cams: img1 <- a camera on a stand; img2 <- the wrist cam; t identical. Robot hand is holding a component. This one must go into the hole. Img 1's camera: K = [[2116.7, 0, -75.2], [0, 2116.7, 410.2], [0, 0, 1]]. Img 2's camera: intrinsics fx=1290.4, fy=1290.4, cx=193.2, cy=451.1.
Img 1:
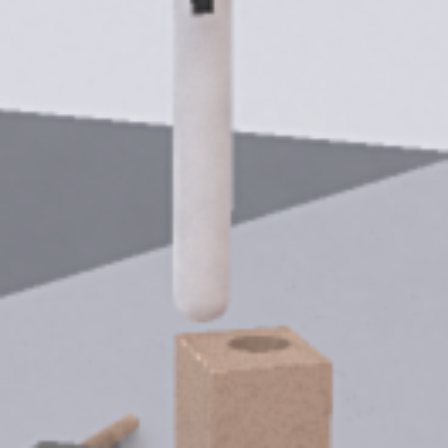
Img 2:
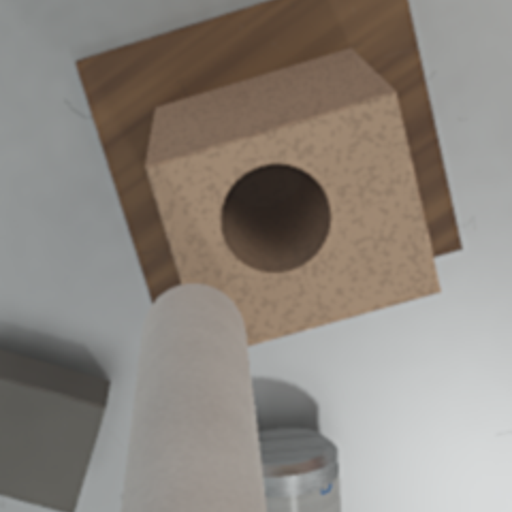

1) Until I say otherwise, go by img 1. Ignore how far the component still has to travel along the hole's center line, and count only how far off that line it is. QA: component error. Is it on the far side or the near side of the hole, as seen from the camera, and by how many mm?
Far side, 14.2 mm

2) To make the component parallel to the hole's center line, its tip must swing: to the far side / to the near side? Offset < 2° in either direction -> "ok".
ok

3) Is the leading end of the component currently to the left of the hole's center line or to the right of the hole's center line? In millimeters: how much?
left, 16.7 mm
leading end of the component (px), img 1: (202, 321)
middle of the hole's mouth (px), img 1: (258, 344)
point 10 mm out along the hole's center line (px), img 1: (258, 311)
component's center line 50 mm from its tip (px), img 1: (202, 158)
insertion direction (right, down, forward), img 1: [0.04, 0.96, 0.29]
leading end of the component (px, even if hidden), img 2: (193, 320)
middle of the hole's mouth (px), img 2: (275, 219)
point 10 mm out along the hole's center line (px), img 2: (279, 233)
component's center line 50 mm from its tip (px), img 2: (193, 430)
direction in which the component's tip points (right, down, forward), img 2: [0.00, -0.40, 0.92]
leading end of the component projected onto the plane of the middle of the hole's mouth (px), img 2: (193, 314)
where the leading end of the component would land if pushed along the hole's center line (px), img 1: (202, 332)
